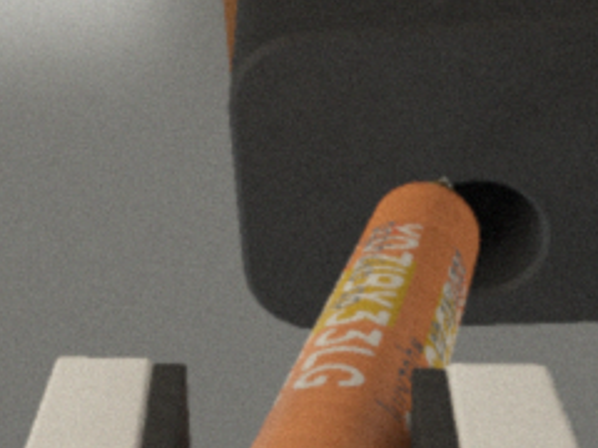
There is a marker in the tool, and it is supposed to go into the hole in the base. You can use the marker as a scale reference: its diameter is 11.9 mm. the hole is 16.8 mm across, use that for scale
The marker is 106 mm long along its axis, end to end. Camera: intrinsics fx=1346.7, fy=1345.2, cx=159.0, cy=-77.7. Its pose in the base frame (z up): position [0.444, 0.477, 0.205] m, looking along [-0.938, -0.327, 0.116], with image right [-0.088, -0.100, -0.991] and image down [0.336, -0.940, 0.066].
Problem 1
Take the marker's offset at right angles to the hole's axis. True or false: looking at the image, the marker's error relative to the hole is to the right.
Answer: False

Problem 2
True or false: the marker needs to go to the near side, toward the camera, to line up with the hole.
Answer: False

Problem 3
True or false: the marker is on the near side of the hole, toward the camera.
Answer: True

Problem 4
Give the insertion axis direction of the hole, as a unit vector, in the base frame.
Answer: [-1.00, 0.00, 0.00]

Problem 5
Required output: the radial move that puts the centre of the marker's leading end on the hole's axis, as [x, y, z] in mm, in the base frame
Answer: [0.0, -10.3, -4.4]

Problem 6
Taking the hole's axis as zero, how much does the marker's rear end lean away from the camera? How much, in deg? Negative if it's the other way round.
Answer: -17

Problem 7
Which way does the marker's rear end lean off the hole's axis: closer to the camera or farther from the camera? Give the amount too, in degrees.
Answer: Closer, 17°

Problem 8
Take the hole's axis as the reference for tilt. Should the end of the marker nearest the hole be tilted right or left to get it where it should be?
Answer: left

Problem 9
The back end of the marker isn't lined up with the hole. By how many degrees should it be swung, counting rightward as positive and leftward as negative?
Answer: +9°

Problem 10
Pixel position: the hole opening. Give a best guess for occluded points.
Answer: (478, 238)

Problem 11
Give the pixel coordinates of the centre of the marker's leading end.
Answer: (444, 182)

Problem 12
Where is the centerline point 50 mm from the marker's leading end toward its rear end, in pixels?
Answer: (389, 326)

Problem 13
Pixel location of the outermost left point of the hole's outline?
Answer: (415, 250)

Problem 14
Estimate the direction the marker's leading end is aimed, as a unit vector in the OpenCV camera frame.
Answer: [0.30, -0.08, 0.95]

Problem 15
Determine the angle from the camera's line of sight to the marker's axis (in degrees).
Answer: 16°

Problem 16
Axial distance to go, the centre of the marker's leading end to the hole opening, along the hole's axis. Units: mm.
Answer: 2.7 mm

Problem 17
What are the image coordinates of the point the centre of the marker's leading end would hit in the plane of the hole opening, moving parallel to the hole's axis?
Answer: (442, 172)
